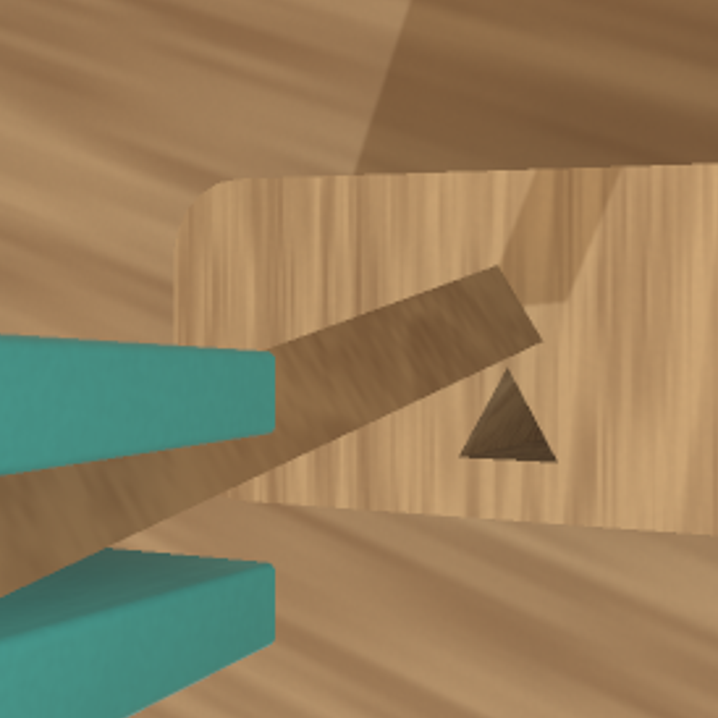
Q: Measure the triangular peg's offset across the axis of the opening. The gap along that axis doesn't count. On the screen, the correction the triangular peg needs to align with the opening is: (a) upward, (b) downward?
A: (b) downward
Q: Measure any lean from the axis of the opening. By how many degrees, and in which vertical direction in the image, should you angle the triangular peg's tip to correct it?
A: 9° down
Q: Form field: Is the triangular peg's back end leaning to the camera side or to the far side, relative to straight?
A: The back end leans 5° to the far side.
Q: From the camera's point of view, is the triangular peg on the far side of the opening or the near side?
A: The near side
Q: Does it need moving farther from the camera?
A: Yes.
